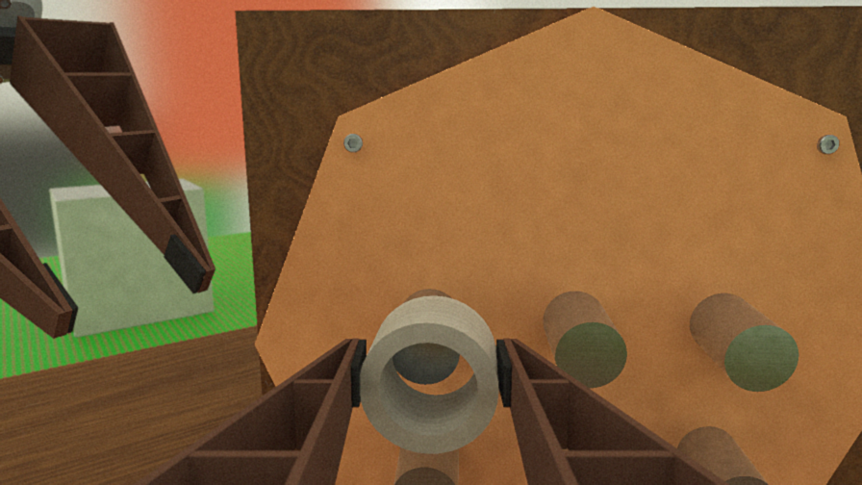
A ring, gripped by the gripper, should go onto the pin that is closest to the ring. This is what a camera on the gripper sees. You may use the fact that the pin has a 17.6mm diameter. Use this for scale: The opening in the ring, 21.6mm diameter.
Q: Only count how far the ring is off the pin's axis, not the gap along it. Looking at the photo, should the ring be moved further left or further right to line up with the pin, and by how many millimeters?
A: Further left, 2.6 mm

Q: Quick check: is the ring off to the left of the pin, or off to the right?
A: It's off to the right.

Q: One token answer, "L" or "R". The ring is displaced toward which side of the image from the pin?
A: R

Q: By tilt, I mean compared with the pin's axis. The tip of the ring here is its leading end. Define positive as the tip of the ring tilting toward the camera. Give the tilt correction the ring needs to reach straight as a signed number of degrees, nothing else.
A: 2

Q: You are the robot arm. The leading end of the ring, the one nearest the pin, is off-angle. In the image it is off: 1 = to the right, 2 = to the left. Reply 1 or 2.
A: 1
